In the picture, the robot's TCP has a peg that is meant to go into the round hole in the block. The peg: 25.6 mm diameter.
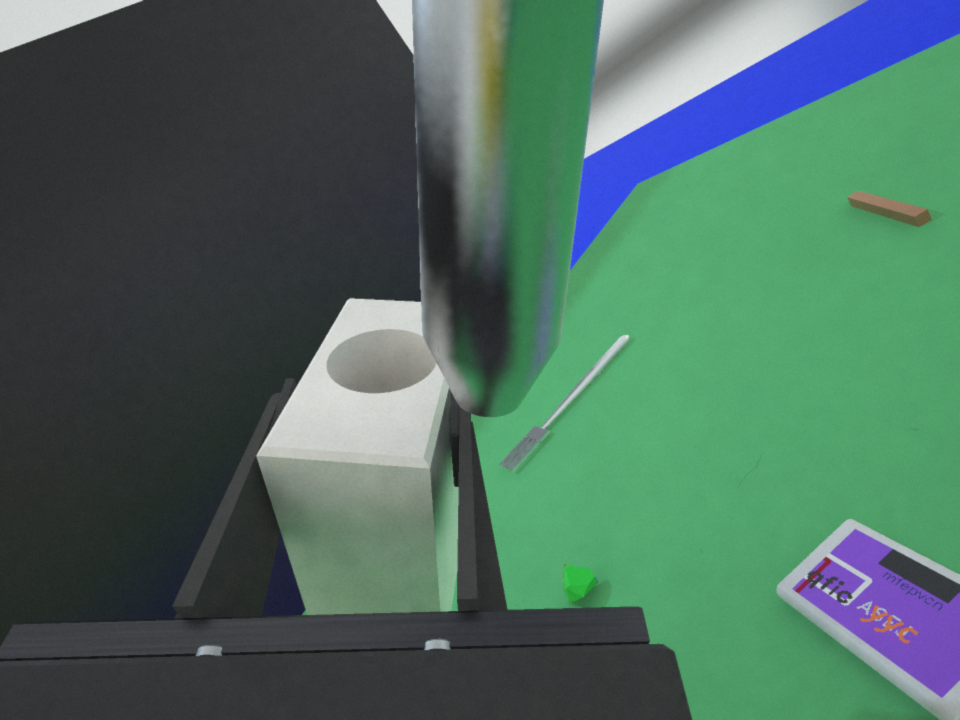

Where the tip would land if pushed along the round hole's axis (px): [488, 417]
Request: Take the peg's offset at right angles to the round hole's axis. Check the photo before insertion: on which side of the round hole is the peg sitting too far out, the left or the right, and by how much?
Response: The right, 22.2 mm
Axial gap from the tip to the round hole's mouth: 5.7 mm
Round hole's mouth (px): [382, 358]
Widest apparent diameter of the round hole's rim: 112 px
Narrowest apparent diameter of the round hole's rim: 63 px
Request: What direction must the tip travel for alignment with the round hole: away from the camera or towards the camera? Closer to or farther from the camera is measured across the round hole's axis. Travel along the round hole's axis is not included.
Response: Away
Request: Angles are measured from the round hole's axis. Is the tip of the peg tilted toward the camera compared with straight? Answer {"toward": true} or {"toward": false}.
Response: {"toward": true}
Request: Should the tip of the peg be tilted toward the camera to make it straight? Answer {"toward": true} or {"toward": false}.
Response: {"toward": false}
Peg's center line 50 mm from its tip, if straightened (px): [491, 133]
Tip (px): [488, 395]
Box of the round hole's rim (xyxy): [326, 329, 437, 393]
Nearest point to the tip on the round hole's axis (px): [380, 338]
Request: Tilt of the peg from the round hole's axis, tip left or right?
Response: Left
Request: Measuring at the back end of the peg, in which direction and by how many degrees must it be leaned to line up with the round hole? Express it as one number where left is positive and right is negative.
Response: +2°
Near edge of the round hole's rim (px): [380, 393]
